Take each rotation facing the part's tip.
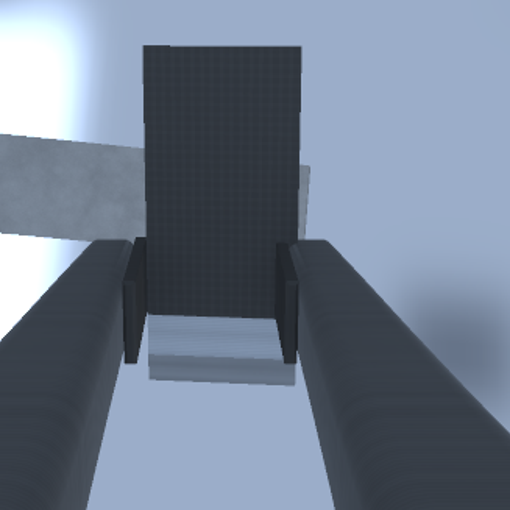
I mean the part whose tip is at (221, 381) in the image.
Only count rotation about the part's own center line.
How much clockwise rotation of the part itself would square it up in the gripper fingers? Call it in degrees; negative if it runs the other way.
5
